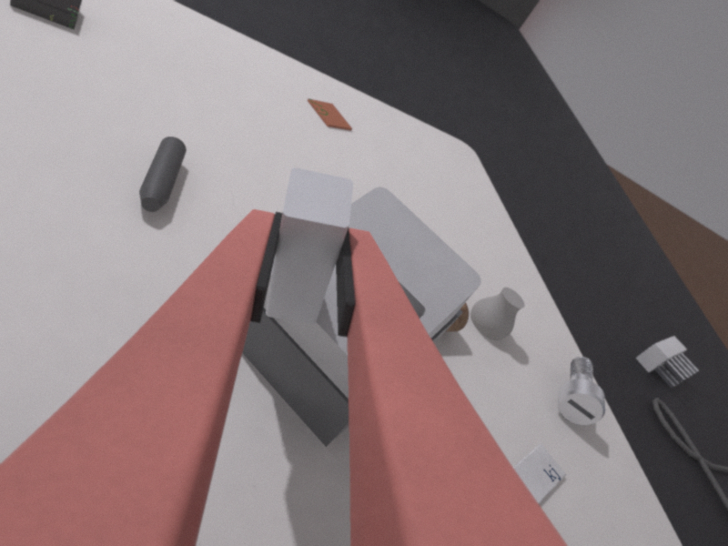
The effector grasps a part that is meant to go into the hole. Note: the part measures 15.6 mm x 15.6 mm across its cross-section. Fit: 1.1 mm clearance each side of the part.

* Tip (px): (294, 298)
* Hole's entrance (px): (391, 306)
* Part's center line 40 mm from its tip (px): (313, 219)
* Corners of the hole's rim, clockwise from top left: (354, 303), (390, 273), (428, 310), (392, 342)
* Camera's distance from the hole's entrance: 17.4 cm
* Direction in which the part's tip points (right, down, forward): [-0.23, 0.54, 0.81]
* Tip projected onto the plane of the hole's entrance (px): (293, 299)
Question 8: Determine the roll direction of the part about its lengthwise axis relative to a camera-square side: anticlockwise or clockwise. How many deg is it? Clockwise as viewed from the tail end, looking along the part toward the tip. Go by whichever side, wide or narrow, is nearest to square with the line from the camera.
Anticlockwise, 4.1°
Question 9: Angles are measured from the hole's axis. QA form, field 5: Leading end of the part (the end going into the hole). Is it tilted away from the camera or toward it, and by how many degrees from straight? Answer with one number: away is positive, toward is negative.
-3.2°
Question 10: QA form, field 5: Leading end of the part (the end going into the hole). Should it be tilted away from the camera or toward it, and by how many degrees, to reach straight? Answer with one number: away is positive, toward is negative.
3.2°
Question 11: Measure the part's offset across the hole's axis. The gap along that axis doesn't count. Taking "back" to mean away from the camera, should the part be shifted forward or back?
back
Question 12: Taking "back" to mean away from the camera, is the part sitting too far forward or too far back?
too far forward
